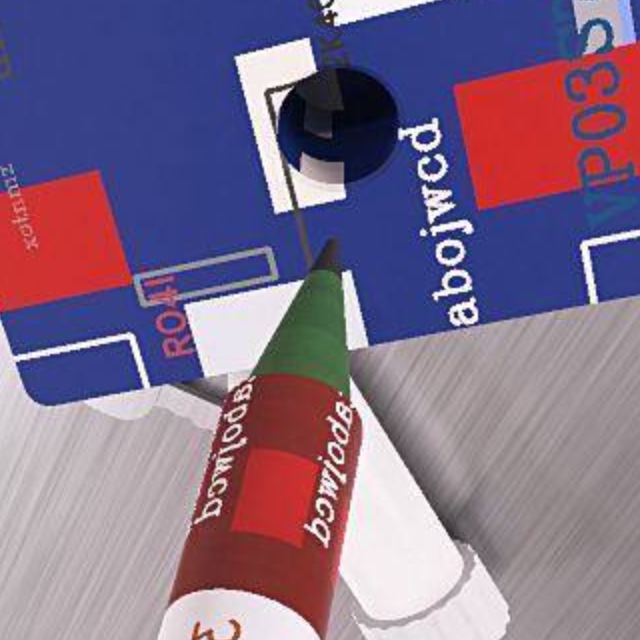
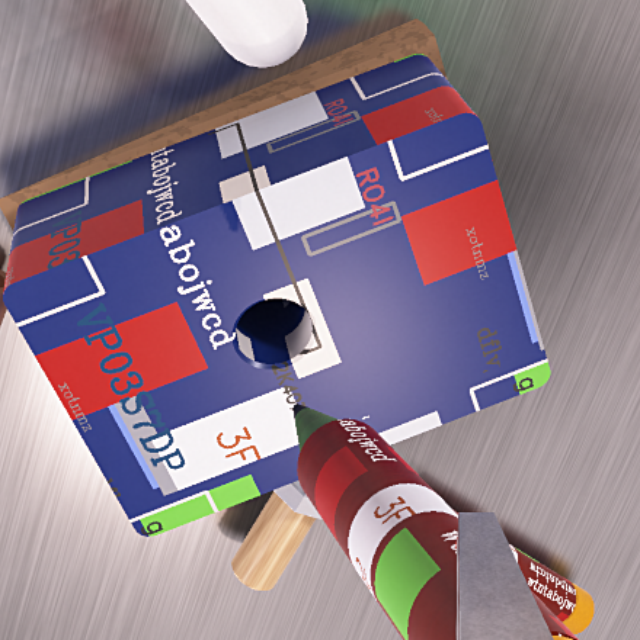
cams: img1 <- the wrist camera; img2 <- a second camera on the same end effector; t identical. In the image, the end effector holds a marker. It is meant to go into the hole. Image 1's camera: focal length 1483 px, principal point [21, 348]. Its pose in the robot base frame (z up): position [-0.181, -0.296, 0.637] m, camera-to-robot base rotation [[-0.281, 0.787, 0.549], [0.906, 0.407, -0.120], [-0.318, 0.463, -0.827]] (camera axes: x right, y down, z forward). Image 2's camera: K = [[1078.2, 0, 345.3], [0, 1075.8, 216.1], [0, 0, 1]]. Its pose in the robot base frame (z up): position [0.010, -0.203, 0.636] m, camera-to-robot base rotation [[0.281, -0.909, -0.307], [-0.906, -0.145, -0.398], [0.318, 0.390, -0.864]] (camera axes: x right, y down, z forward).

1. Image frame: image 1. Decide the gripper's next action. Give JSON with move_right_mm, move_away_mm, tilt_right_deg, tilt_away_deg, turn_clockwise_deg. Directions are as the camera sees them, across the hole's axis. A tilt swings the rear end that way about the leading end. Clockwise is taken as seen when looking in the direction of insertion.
{"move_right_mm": 0.2, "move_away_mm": -4.3, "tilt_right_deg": 7, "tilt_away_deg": -18, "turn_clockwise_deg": 0}
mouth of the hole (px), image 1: [337, 128]
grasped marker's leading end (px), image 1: [333, 243]
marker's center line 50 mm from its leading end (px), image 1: [265, 535]
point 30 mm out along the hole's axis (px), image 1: [335, 199]
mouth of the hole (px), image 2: [274, 333]
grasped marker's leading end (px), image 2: [296, 407]
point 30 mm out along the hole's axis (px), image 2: [293, 409]
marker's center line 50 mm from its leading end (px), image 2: [372, 500]
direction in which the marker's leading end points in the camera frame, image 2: [-0.29, -0.13, 0.95]
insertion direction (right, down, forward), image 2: [-0.19, -0.44, 0.88]
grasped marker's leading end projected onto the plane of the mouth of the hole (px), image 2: [273, 318]
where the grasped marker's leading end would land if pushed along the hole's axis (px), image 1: [335, 156]
